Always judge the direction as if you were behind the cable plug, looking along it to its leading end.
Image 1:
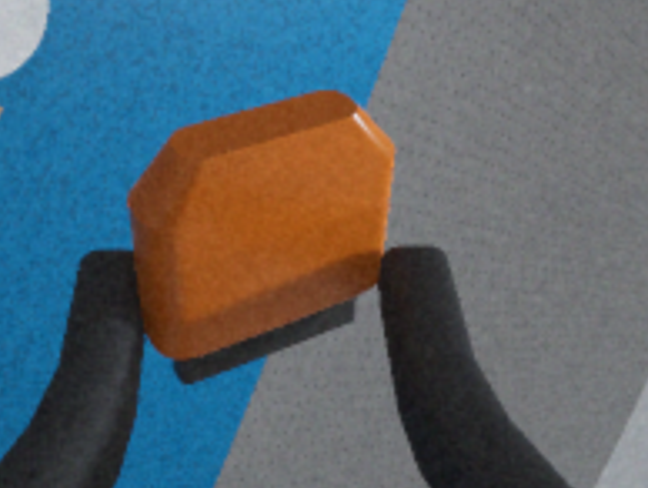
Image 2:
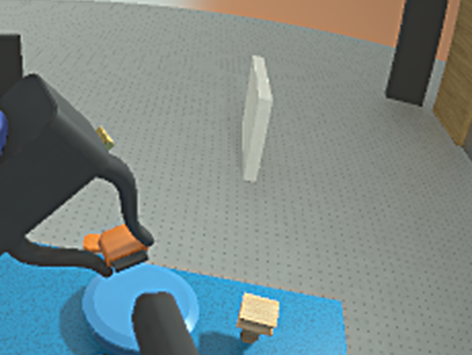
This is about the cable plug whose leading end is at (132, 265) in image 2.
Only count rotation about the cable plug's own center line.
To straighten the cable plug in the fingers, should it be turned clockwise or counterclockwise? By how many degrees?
Clockwise, 26 deg
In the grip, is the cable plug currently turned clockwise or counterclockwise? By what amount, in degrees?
Counterclockwise, 26 deg
